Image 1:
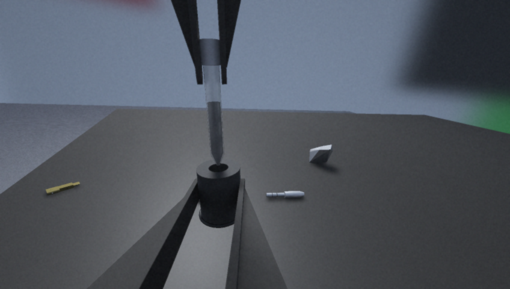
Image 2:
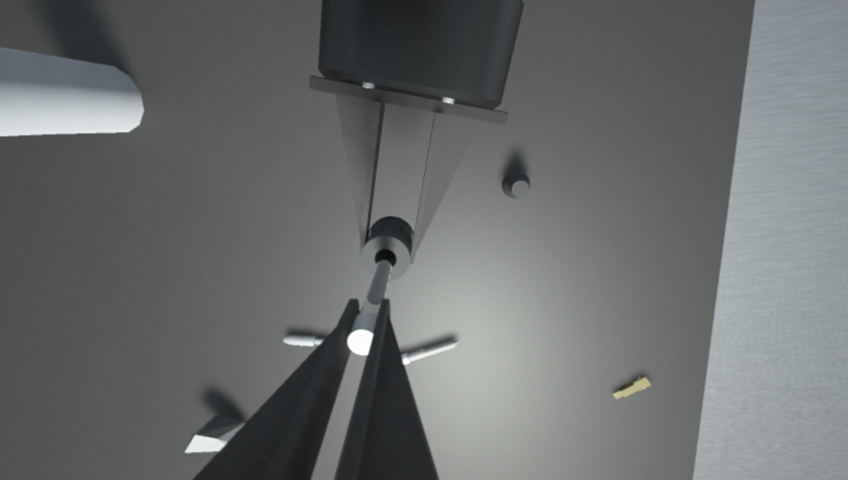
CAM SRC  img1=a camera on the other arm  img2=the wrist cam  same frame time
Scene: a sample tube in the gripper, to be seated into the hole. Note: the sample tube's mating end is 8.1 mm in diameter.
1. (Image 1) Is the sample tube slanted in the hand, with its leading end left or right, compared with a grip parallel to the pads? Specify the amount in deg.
0°

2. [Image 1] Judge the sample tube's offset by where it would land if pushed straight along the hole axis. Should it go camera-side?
Yes.

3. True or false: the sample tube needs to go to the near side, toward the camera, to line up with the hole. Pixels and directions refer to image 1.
True
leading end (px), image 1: (218, 164)
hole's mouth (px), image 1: (218, 167)
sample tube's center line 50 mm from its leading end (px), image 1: (211, 76)
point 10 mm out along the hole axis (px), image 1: (217, 152)
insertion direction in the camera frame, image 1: [0.00, 0.94, 0.35]
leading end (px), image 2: (385, 262)
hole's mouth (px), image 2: (385, 259)
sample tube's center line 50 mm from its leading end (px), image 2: (370, 314)
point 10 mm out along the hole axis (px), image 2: (383, 267)
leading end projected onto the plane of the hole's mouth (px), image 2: (385, 261)
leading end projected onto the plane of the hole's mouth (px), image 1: (218, 166)
